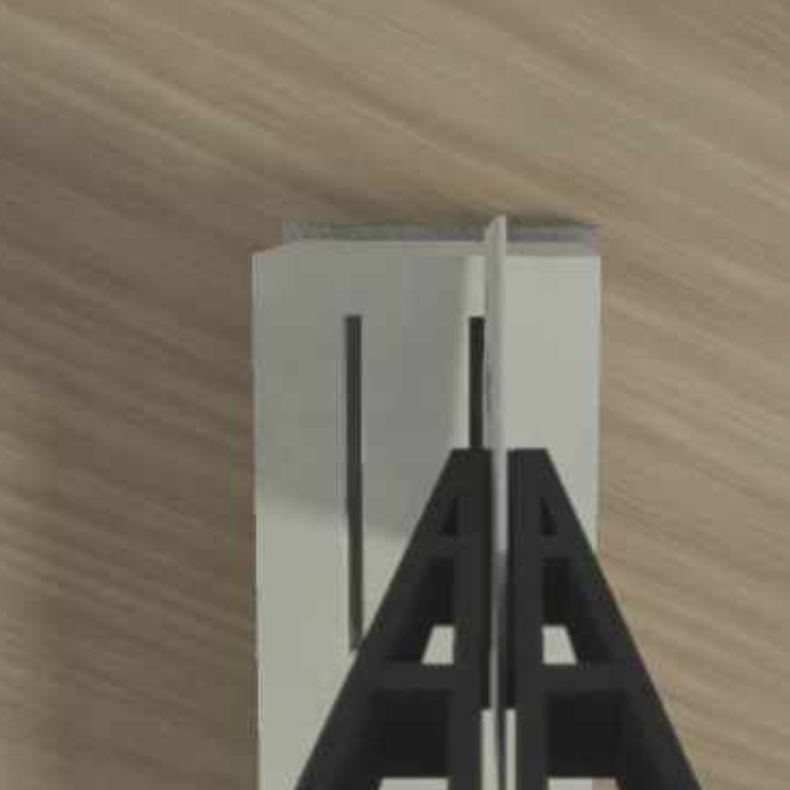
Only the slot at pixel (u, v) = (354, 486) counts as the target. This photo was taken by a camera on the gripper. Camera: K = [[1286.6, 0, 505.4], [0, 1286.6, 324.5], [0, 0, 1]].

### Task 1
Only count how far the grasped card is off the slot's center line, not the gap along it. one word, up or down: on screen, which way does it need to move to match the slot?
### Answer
down
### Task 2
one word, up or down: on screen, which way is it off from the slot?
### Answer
up
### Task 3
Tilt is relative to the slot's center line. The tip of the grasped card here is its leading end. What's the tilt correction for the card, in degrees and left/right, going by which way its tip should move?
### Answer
1.6° right
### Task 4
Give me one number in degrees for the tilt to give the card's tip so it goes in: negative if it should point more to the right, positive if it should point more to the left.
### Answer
-1.6°
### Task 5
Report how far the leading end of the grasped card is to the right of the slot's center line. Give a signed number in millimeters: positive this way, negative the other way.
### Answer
+22
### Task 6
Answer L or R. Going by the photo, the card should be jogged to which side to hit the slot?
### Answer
L
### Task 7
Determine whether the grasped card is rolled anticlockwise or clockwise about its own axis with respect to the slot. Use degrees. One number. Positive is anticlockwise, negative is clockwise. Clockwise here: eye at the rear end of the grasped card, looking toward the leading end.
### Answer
+0.4
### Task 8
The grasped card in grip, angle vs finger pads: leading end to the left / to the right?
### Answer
left
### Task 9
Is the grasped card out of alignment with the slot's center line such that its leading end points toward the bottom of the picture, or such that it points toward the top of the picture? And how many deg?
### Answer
down, 3.4 degrees
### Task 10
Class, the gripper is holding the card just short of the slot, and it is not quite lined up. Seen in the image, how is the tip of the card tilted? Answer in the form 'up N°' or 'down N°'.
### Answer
down 3.4°
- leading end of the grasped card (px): (487, 403)
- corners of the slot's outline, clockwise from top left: (345, 315), (361, 316), (362, 652), (347, 652)
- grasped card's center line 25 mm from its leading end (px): (490, 424)
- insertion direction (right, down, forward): [0.00, -0.11, 0.99]
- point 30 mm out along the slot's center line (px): (328, 538)
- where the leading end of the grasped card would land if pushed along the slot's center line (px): (487, 399)
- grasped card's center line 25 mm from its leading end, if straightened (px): (484, 435)
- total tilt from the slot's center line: 3.8 degrees
